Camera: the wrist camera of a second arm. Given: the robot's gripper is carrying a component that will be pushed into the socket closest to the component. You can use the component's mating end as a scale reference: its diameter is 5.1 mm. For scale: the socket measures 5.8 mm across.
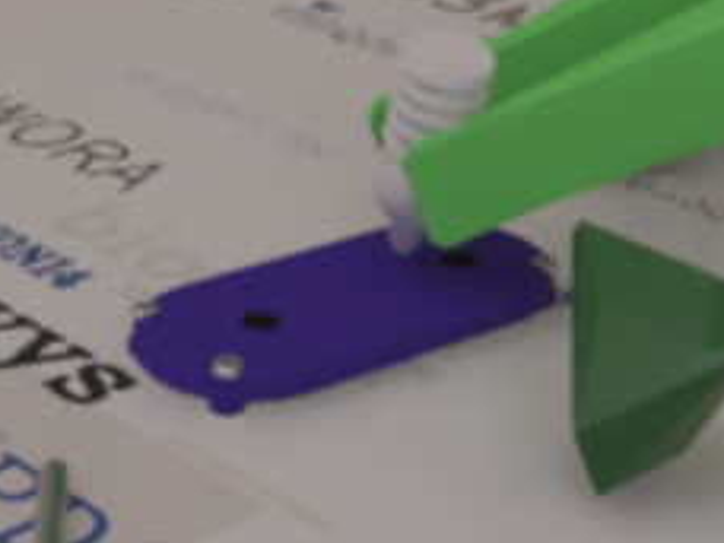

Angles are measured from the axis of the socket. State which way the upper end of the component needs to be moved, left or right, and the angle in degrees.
Left, 8 degrees
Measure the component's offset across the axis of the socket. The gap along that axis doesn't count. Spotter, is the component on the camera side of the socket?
Yes
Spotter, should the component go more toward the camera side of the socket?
No
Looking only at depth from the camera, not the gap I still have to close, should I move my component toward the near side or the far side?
Toward the far side.
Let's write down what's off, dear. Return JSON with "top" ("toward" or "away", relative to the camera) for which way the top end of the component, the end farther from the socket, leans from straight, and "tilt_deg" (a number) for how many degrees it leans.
{"top": "toward", "tilt_deg": 11}
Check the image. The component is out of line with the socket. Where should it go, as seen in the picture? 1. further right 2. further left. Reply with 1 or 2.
1
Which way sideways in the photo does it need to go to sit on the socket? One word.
right
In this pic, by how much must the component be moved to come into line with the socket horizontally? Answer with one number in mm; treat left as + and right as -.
-8.7 mm
